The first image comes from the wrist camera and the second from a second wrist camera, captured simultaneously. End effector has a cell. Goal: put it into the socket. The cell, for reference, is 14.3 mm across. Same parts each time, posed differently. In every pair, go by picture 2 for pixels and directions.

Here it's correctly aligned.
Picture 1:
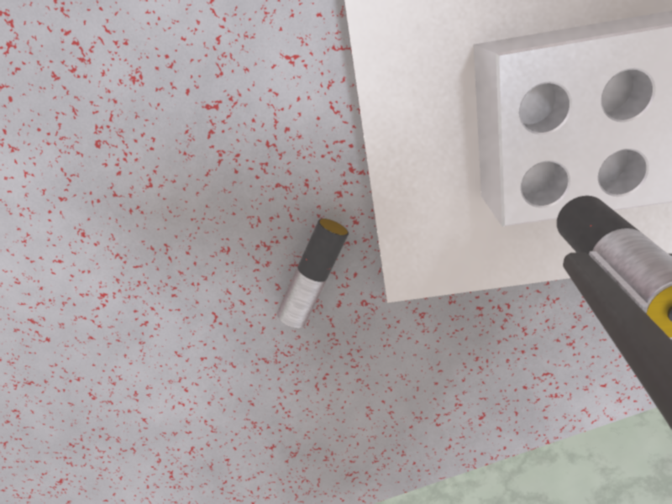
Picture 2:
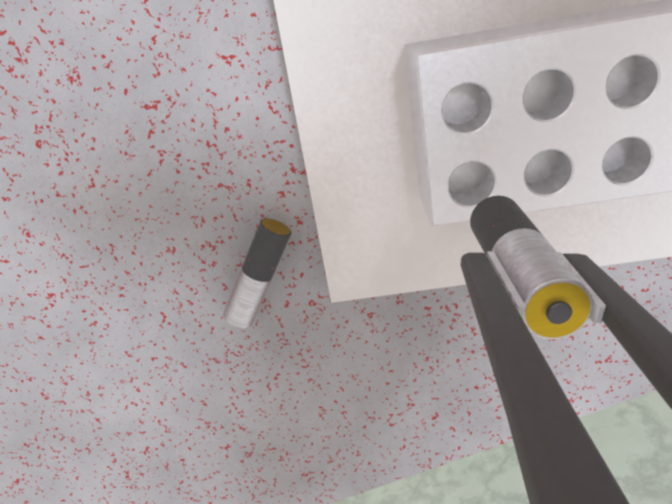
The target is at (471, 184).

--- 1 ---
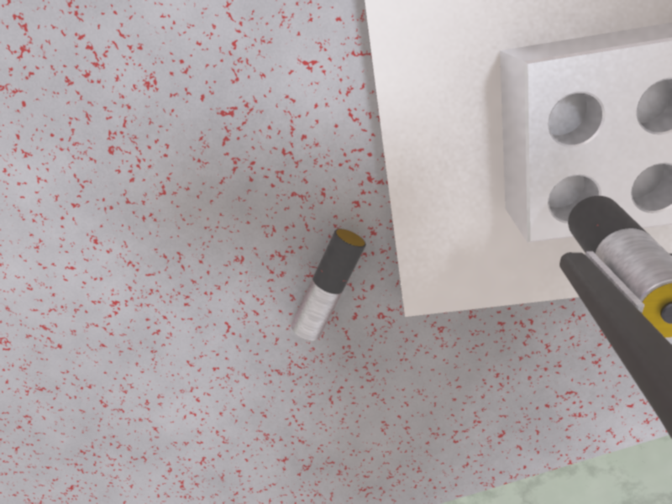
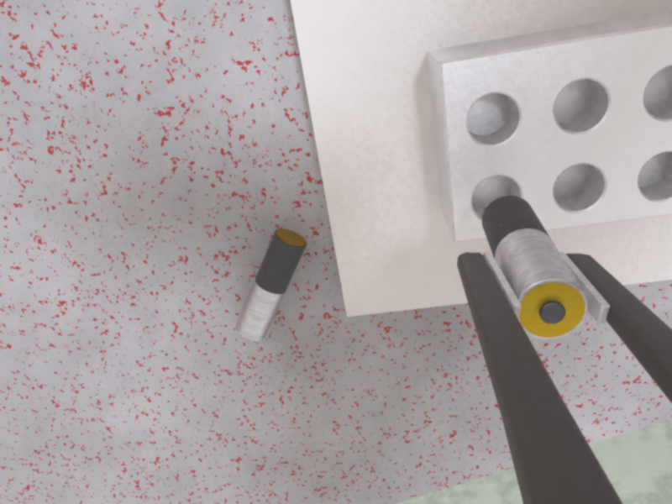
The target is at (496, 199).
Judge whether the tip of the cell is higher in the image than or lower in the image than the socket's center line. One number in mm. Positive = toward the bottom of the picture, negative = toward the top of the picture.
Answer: -1.1
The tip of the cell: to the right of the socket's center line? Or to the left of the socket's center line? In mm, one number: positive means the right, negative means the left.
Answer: -1.4
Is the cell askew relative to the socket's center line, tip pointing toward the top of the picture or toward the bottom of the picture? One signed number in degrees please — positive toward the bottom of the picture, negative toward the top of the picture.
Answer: 0
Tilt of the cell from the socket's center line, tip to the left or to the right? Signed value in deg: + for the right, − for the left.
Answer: 3

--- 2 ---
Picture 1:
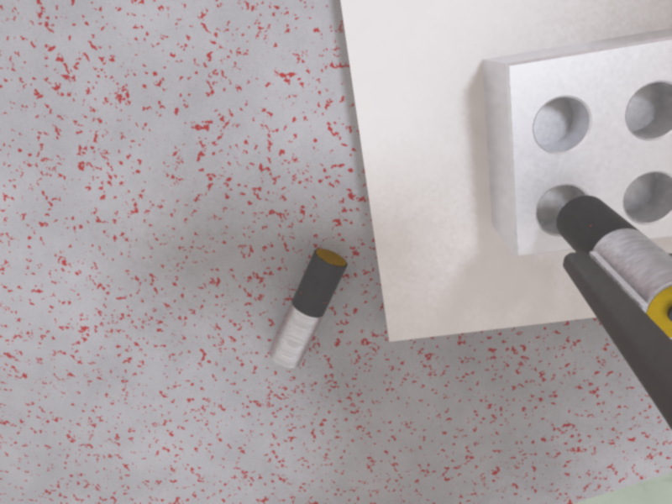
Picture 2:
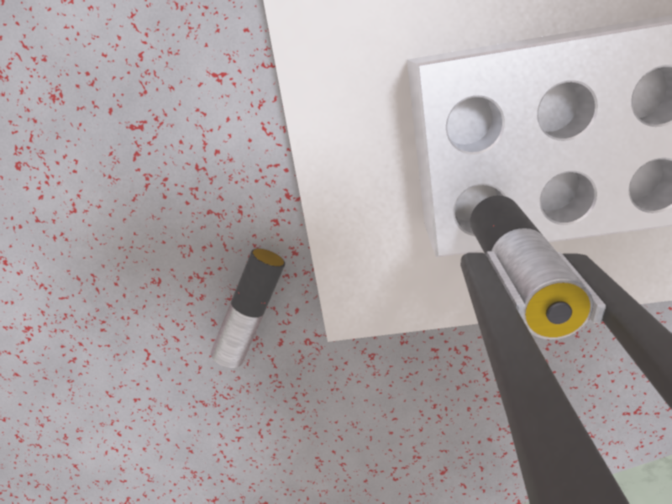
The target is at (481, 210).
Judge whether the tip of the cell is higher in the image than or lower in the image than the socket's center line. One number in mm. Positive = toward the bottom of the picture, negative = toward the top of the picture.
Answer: -0.1
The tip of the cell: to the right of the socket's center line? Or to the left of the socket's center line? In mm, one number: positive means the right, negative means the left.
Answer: 2.2
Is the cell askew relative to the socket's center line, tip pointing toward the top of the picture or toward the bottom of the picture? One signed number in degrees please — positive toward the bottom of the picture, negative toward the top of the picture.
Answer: -4
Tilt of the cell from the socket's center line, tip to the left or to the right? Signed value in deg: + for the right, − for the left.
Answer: -2

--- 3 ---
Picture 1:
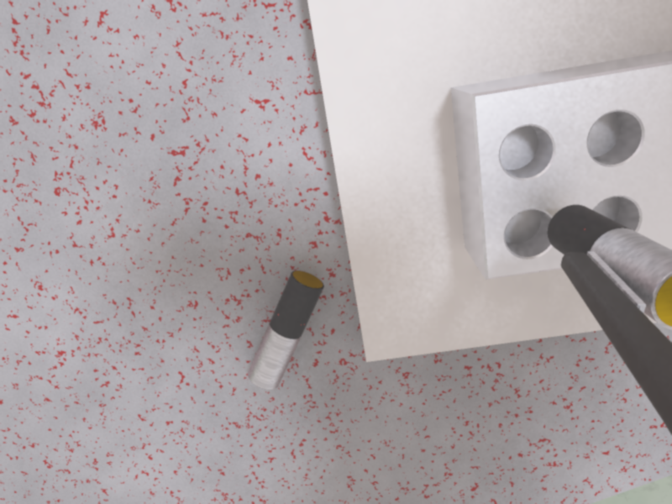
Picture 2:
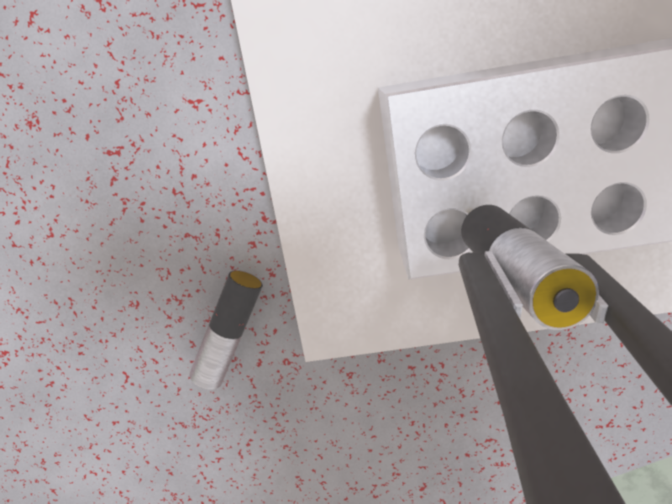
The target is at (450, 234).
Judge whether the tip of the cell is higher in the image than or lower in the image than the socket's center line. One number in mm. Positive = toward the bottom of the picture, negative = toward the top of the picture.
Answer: -5.1
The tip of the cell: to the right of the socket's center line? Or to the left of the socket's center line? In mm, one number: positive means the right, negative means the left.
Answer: 7.6
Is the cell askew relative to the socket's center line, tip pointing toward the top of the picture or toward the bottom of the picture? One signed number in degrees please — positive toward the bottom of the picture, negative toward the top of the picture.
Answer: 1
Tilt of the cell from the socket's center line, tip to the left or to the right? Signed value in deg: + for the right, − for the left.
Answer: -4
